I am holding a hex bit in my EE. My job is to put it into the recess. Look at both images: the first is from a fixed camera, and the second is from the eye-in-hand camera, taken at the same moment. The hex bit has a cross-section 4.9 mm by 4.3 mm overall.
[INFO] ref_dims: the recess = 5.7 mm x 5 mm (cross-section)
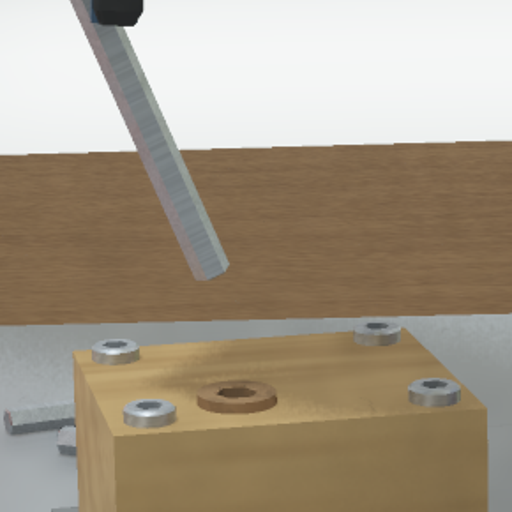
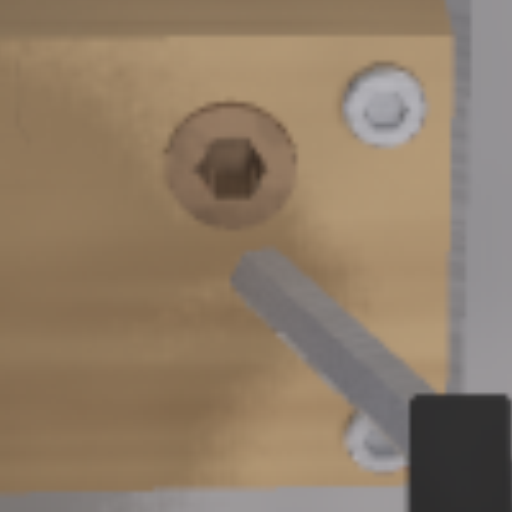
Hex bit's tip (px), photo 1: (213, 274)
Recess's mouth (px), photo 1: (236, 391)
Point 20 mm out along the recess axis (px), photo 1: (232, 243)
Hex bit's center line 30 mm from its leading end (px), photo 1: (122, 70)
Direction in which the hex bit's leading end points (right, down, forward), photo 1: [0.41, 0.88, 0.26]
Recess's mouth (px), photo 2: (231, 169)
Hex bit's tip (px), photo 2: (258, 274)
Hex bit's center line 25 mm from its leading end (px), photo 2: (399, 405)
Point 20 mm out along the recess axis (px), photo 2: (227, 268)
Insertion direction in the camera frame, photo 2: [-0.08, -0.48, 0.87]
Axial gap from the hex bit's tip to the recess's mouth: 15.5 mm
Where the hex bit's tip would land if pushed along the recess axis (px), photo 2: (259, 198)
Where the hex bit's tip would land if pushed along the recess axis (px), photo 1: (216, 387)
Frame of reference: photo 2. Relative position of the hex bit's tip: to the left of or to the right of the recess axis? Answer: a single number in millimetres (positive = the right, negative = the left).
2.3
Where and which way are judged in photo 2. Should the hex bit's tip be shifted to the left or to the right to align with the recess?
Left
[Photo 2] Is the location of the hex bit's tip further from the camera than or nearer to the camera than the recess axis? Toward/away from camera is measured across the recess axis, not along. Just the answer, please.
Further
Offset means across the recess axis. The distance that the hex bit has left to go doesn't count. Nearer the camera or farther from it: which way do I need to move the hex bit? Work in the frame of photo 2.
Nearer the camera.
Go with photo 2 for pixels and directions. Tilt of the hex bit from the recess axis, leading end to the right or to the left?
Left
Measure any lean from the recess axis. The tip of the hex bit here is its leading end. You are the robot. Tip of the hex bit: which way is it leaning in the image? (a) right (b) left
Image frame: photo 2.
b
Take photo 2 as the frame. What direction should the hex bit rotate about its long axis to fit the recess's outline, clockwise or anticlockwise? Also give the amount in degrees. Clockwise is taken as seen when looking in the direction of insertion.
Clockwise, 1.8 deg
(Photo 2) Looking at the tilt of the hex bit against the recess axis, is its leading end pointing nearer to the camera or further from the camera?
Further
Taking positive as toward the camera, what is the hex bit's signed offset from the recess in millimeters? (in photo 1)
-2.1 mm
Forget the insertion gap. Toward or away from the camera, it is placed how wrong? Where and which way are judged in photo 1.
Too far away from the camera
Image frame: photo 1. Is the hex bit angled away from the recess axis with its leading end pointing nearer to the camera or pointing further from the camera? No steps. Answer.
Further
